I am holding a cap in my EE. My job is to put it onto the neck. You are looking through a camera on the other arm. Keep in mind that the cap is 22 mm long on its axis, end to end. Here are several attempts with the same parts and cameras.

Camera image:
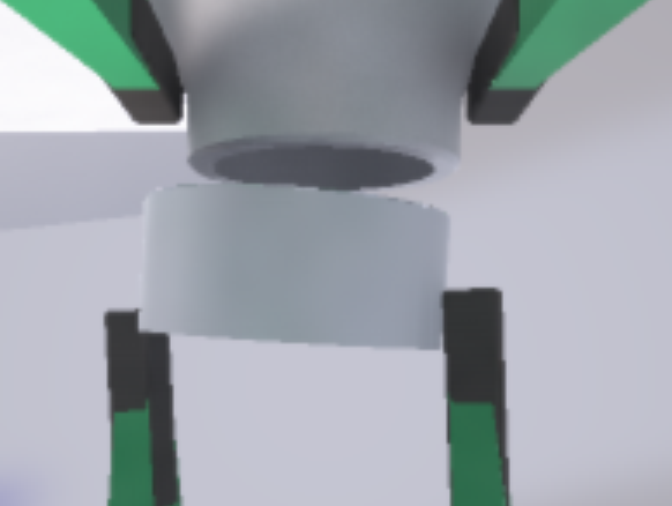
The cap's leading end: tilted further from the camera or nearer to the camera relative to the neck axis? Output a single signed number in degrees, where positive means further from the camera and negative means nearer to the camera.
-1
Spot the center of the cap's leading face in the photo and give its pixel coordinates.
[298, 210]

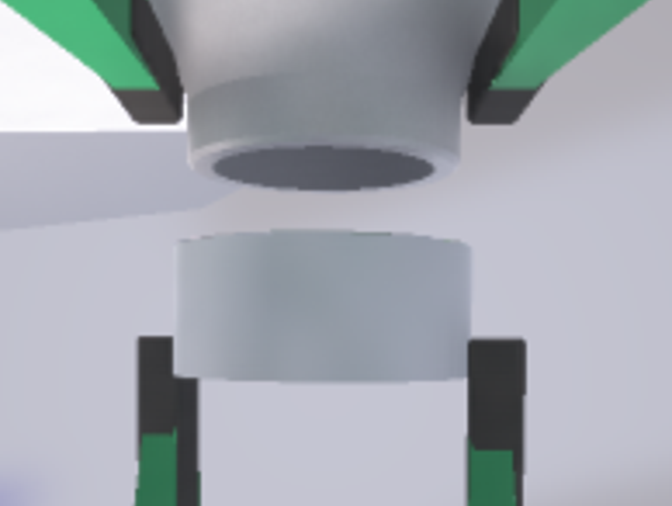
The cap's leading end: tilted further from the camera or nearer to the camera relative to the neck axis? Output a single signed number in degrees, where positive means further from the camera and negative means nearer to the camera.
0
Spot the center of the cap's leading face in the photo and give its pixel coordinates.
[323, 249]

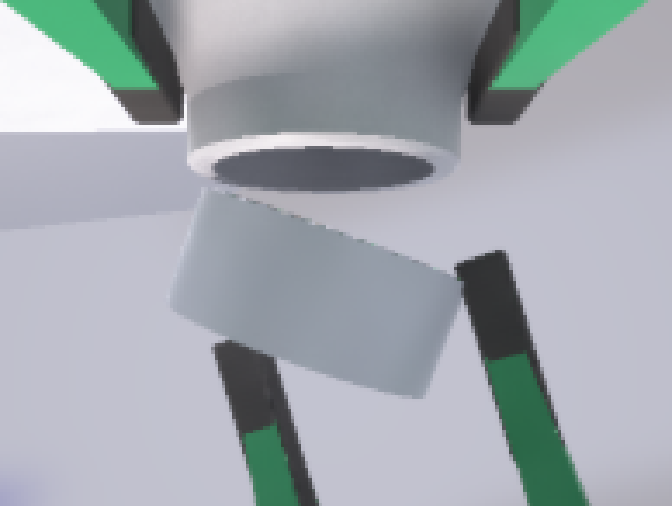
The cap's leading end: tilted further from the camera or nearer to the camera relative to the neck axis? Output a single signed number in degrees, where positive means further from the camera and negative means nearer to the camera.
-5
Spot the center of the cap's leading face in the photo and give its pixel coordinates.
[337, 236]

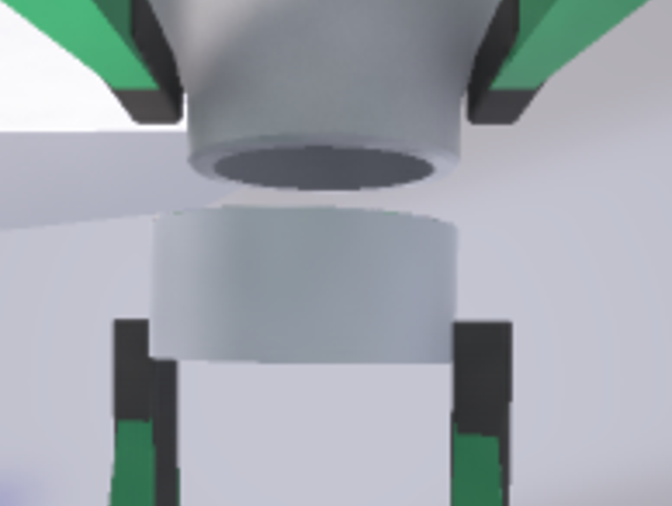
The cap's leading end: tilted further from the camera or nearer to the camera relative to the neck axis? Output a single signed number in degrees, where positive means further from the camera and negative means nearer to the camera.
0
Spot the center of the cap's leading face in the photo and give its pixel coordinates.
[304, 228]

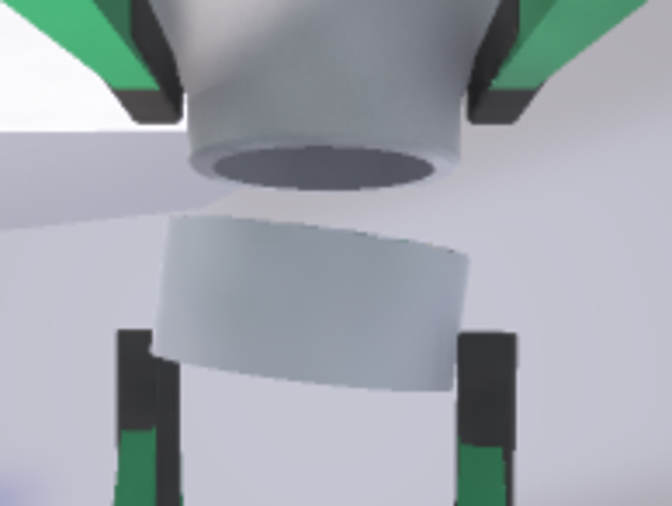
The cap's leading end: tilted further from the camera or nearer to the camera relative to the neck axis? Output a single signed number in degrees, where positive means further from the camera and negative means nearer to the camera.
-2
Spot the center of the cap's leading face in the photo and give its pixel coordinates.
[318, 240]

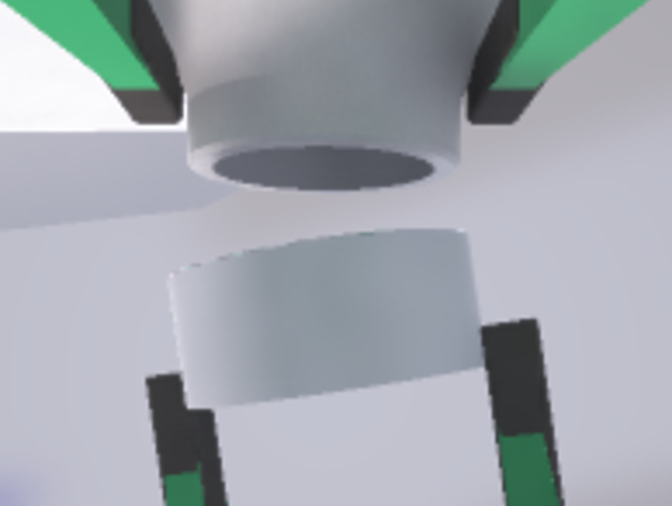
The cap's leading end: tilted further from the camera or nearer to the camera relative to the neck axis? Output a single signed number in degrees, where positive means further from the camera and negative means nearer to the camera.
+2
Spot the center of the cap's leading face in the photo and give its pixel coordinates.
[318, 260]

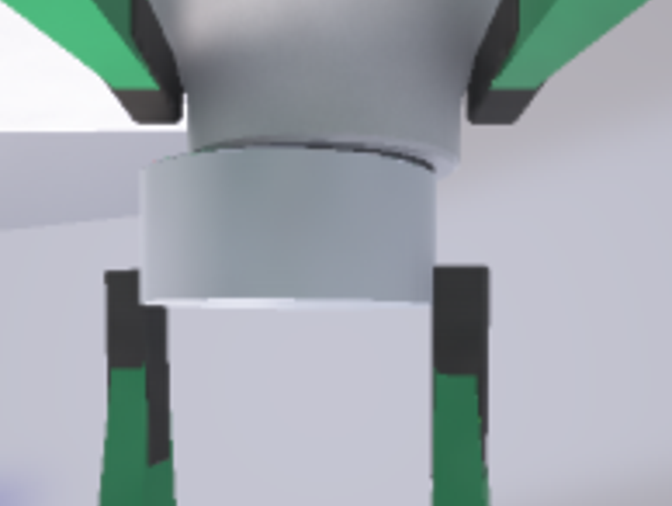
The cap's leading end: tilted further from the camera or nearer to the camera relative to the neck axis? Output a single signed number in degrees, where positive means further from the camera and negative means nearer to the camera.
0
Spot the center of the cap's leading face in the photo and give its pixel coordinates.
[289, 180]

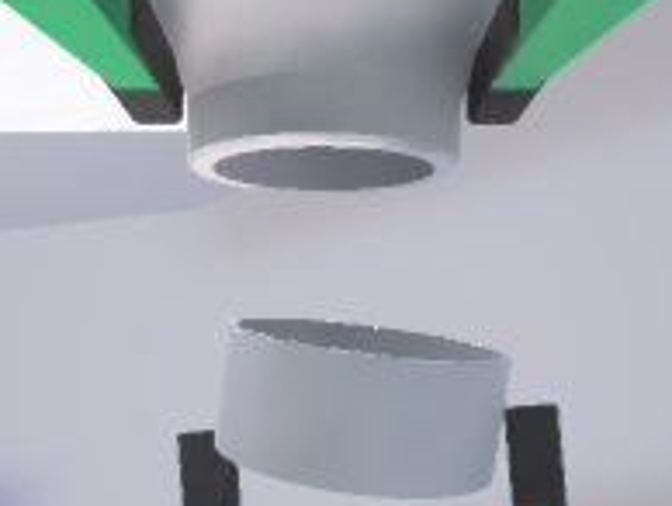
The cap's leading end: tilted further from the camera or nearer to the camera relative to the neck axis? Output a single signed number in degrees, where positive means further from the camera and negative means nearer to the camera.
-6
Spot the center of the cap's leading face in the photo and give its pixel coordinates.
[368, 337]
